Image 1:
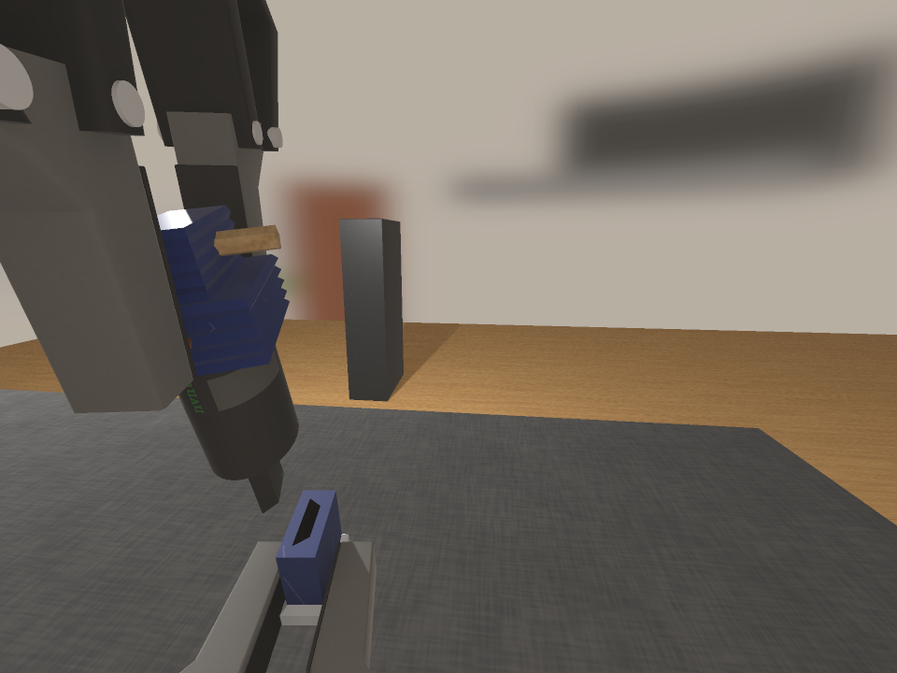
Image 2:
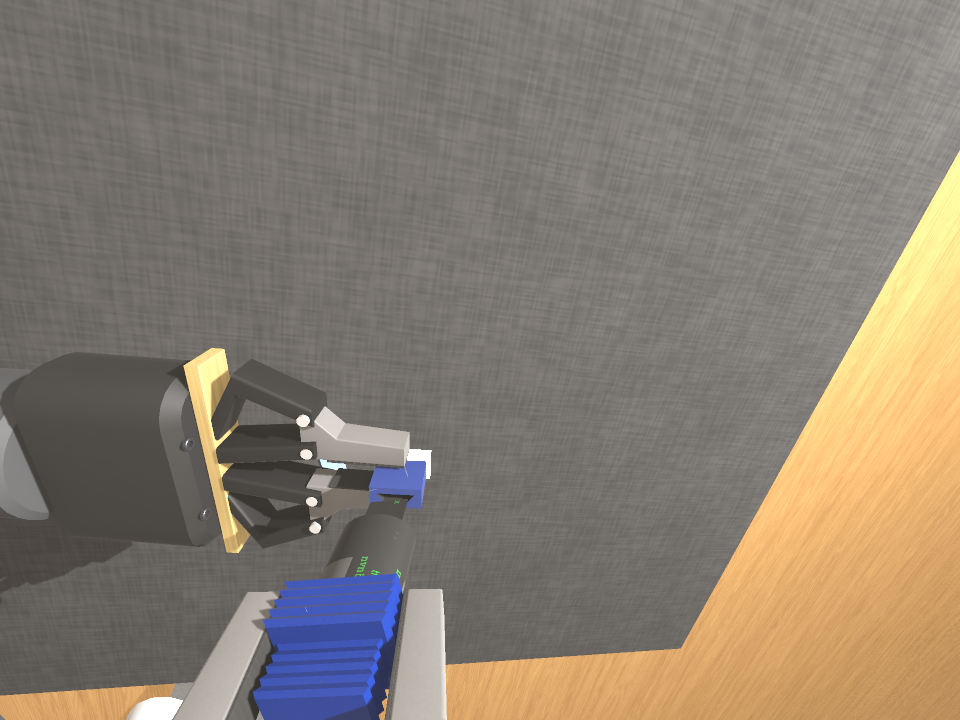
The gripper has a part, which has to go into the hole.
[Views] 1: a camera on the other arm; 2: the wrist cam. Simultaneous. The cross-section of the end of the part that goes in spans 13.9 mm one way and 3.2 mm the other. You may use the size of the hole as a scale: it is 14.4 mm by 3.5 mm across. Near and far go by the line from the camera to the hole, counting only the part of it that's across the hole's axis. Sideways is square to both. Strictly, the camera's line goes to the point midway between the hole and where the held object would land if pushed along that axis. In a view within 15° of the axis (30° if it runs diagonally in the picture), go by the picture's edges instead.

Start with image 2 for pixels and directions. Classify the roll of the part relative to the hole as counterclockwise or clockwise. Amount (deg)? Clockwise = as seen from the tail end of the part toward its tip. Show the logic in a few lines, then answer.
Across its tip, its midline runs from [373, 505] to [407, 502]
Matched to the hole, that would run from [372, 502] to [408, 505]
So it's rolled about 12° counterclockwise
Final answer: 12° counterclockwise
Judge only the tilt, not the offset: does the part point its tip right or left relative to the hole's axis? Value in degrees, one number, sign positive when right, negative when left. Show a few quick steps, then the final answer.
Tip at [390, 504]
50 mm back along its center line: [340, 642]
If it were straight, that would be at [352, 653]
The difference has a component of 14.4 px left
At about 4.16 px/mm, that's 14.4 / 4.16 = 3.5 mm
Its tail end leans asin(3.5 / 50) = 4° that way, so its tip points right
Final answer: 4
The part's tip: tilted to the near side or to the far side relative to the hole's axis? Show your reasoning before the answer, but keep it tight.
Tip at [390, 504]
50 mm back along its center line: [340, 642]
If it were straight, that would be at [352, 653]
The difference has a component of 8.2 px to the near side
At about 2.6 px/mm, that's 8.2 / 2.6 = 3.2 mm
Its tail end leans asin(3.2 / 50) = 4° that way, so its tip points to the far side
Final answer: far side
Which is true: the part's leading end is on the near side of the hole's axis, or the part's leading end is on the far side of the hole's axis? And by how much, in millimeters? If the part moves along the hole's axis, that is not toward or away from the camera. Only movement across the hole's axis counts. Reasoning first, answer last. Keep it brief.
Image 2: tip at [390, 504], hole at [395, 498]
Image 1: tip at [274, 489], hole at [308, 520]
Let g be the gap along the axis, d the offset away from image 2's camera, and s the offset to the right in image 2
s ≈ -1.2 mm
In image 2 it looks 2.3 mm out along the axis: 0.69 g + 0.72 d = 2.3
In image 1 it looks 9.4 mm out along the axis: 0.69 g - 0.43 d + 0.59 s = 9.4
Solving: g = 10.4 mm, d = -6.8 mm
Final answer: 6.8 mm to the near side
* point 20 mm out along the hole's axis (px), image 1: [297, 459]
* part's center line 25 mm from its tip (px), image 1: [244, 407]
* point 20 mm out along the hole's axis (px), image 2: [385, 540]
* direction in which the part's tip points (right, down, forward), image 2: [0.06, -0.32, 0.95]
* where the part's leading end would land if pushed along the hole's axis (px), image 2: [395, 483]
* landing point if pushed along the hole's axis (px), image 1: [281, 520]
